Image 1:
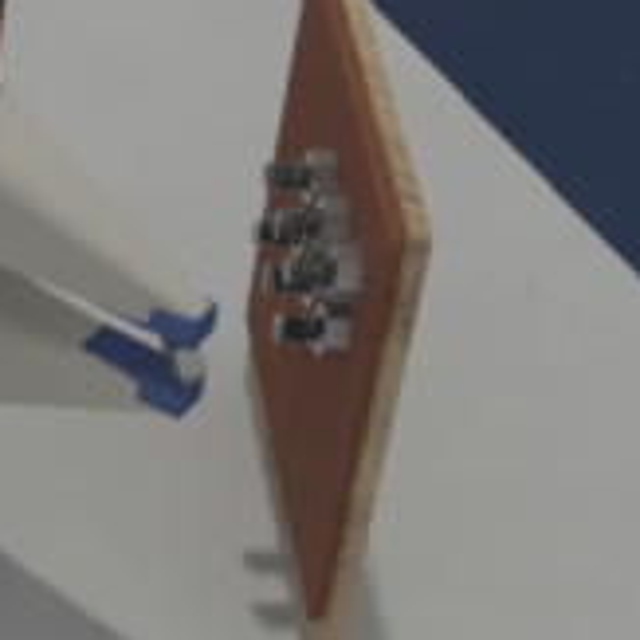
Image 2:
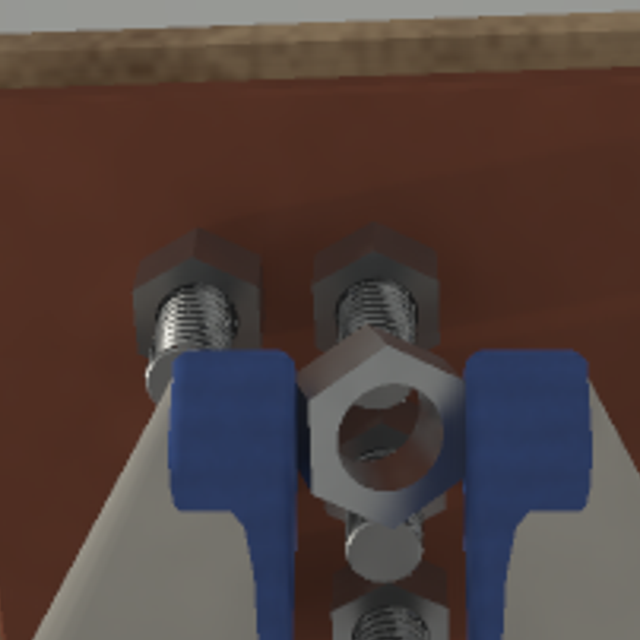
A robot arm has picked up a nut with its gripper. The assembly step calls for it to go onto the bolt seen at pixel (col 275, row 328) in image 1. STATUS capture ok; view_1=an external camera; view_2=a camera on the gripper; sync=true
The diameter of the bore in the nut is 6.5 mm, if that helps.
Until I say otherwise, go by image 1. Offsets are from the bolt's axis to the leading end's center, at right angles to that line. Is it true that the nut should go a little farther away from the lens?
Yes

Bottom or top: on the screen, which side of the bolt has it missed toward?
bottom

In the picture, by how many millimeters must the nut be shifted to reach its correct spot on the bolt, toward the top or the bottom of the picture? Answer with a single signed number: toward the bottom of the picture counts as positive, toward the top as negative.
-5 mm

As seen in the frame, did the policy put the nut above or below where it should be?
Below

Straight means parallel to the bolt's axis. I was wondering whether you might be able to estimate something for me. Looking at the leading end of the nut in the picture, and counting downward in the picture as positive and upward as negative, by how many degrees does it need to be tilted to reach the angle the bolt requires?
+21°
